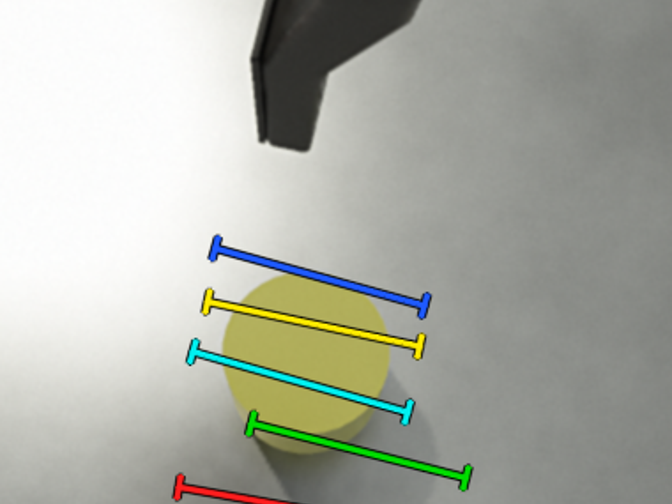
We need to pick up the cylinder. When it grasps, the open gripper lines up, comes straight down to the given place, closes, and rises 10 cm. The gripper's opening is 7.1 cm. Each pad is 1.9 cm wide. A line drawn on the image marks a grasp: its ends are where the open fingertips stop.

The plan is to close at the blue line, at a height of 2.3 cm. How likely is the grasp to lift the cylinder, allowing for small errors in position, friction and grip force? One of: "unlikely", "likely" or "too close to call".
unlikely
